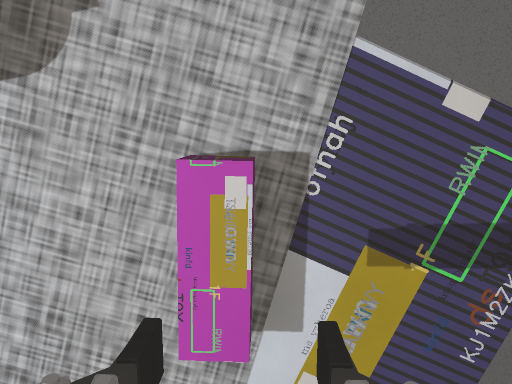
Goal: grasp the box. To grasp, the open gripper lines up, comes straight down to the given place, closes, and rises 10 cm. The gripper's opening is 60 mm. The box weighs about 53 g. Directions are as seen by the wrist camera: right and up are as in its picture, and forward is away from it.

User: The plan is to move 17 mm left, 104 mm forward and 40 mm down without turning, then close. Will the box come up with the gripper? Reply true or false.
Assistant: true

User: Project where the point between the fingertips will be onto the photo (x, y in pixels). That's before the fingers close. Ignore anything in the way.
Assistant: (220, 344)

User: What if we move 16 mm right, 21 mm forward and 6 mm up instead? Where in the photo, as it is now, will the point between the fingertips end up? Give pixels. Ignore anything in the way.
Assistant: (277, 315)

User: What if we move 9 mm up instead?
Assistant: (239, 325)

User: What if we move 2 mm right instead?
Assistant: (244, 347)

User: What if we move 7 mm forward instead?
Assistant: (240, 340)

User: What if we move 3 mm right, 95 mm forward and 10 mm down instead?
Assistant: (251, 301)

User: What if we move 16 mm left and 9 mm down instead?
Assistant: (199, 370)
